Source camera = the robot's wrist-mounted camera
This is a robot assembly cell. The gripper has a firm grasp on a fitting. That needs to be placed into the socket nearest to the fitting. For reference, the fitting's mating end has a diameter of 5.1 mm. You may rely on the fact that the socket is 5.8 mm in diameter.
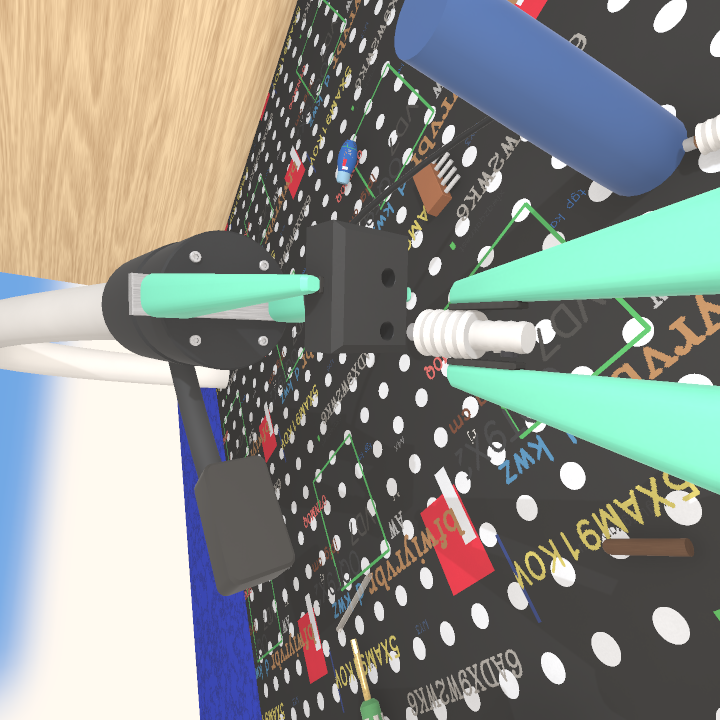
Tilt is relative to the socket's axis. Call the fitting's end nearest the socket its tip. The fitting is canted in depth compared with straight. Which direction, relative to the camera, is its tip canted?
Toward the camera

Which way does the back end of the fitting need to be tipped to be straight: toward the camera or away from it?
The back end needs to be tipped toward the camera.

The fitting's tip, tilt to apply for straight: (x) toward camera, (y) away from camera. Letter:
y

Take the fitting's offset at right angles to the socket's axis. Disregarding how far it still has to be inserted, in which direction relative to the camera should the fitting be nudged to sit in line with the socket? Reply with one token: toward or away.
away

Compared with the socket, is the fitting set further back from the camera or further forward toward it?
Further forward
